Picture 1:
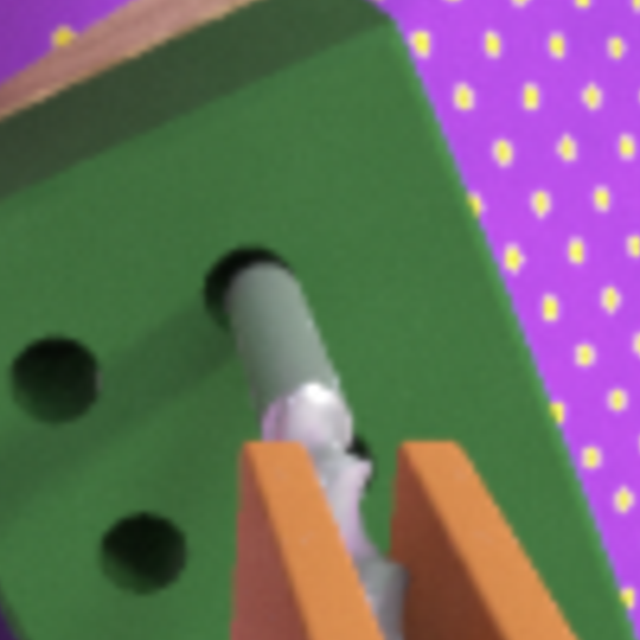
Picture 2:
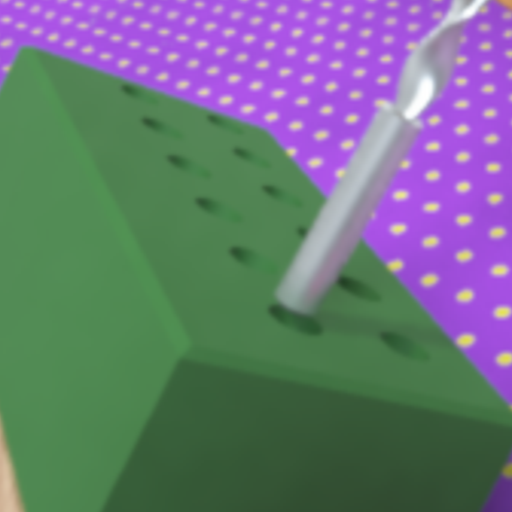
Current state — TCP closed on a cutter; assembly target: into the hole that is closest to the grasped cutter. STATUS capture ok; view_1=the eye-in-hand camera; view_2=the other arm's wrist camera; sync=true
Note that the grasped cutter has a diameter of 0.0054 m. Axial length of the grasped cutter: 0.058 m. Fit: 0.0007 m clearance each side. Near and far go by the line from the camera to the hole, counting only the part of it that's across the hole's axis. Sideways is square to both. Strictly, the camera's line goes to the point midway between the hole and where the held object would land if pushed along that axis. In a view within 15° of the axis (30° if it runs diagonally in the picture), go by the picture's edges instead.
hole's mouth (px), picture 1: [249, 291]
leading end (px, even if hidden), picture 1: [263, 299]
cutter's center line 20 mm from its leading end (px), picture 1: [296, 396]
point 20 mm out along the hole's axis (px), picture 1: [291, 386]
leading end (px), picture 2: [294, 306]
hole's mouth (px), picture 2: [295, 319]
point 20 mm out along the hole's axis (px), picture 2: [374, 168]
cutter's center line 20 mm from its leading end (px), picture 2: [378, 158]
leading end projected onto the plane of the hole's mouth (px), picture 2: [289, 316]
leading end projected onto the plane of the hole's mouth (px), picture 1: [261, 294]
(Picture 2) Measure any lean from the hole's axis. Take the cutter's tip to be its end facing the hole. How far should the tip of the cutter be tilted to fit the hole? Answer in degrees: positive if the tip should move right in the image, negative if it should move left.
+2°
